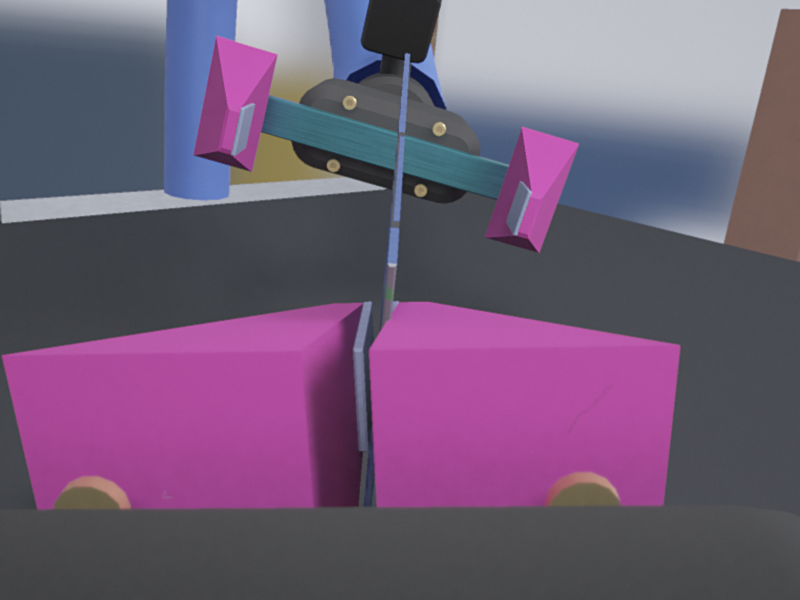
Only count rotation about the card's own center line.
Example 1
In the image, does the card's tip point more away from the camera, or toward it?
away
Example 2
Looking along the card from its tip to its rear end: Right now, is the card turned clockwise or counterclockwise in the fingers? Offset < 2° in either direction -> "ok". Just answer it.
counterclockwise
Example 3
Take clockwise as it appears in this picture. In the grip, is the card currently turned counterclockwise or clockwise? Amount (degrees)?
7.4° clockwise
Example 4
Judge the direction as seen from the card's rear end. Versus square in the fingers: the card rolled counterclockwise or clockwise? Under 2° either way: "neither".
clockwise
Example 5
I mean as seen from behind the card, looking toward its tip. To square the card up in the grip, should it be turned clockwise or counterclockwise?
counterclockwise
